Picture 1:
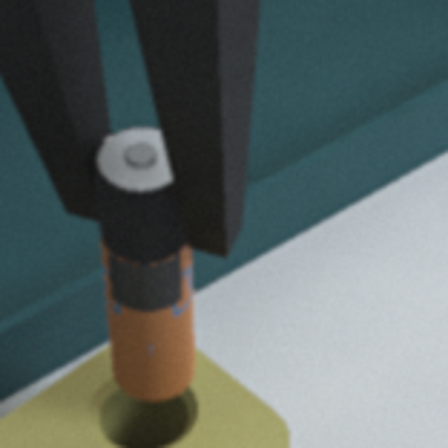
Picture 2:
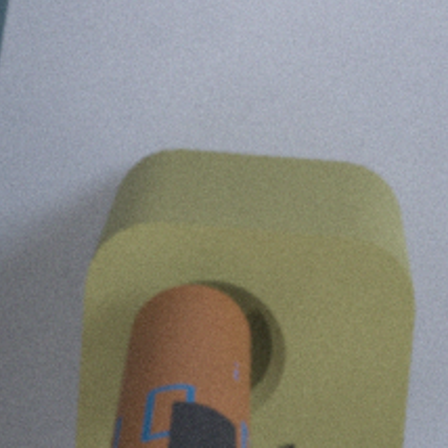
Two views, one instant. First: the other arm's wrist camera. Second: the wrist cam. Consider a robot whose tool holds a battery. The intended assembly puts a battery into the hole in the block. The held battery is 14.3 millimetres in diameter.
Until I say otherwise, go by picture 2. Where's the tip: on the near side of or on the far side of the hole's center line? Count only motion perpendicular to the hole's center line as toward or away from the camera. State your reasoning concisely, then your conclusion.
Picture 2: tip at (190,339), hole at (208,353)
Picture 1: tip at (154,369), hole at (143,410)
Let g be the gap along the axis, d the offset away from picture 2's camera, and s the offset to the right in picture 2
s ≈ -2.4 mm
In picture 2 it looks -1.3 mm out along the axis: 0.5 g + 0.87 d + 0.01 s = -1.3
In picture 1 it looks 6.8 mm out along the axis: 0.65 g - 0.41 d - 0.64 s = 6.8
Solving: g = 5.3 mm, d = -4.5 mm
Answer: near side
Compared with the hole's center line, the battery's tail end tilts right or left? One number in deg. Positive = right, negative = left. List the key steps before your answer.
Tip at (190,339)
10 mm back along its center line: (185,388)
If it were straight, that would be at (181,386)
The difference has a component of 4.4 px right
At about 9.02 px/mm, that's 4.4 / 9.02 = 0.5 mm
Its tail end leans asin(0.5 / 10) = 3° that way, so its tip points left
Answer: 3
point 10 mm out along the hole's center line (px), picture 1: (139,372)
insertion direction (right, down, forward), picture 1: [0.00, 0.61, 0.79]
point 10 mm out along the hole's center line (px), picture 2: (201,400)
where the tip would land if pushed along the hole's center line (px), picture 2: (194,316)
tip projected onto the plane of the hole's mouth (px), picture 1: (155,389)
